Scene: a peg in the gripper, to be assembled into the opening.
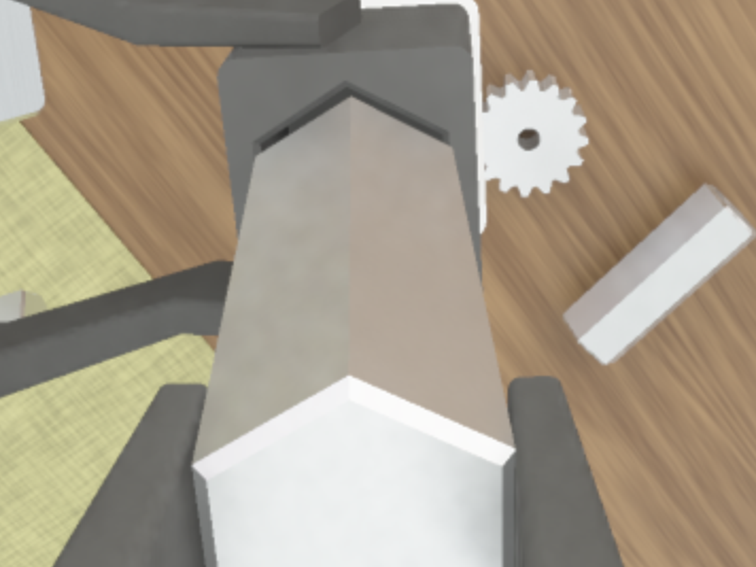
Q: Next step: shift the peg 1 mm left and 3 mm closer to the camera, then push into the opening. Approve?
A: Not yet. That move goes the wrong way. Tilt the peg's rear end 4° left, pivoting on its tip. Move the peg 1 mm left and 3 mm farther from the camera. Then guide it straight in.
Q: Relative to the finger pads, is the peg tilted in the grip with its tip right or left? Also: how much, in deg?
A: Left, 4°
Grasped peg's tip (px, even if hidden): (357, 201)
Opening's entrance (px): (354, 191)
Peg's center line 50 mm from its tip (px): (358, 390)
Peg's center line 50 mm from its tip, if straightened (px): (324, 371)
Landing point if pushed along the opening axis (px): (363, 170)
